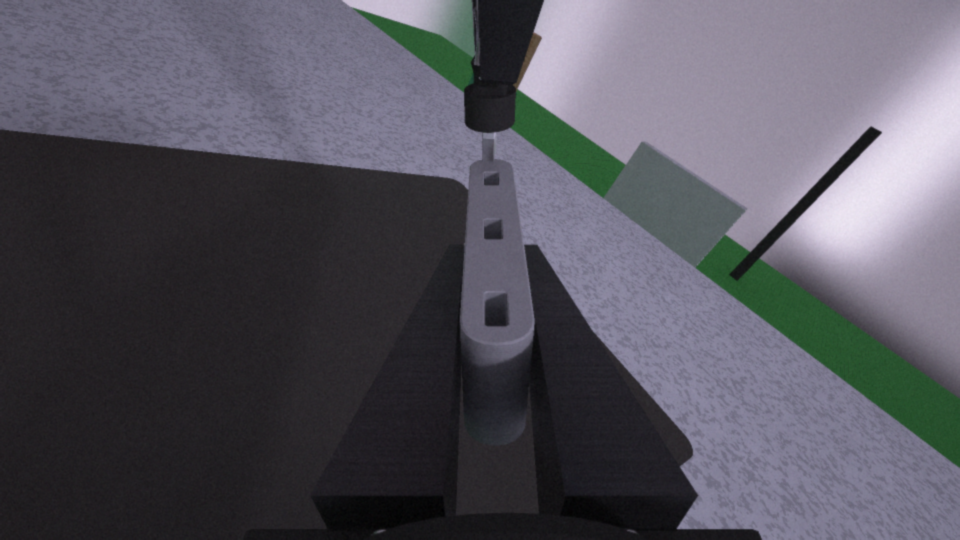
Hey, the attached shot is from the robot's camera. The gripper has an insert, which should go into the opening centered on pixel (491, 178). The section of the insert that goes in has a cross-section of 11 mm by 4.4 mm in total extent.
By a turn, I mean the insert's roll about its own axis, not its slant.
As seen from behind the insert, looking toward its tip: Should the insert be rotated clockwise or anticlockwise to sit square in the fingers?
anticlockwise
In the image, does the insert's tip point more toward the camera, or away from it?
away
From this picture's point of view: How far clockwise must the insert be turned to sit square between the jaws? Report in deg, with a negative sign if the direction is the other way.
-10
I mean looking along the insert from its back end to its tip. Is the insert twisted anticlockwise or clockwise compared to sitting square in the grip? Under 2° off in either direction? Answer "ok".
clockwise
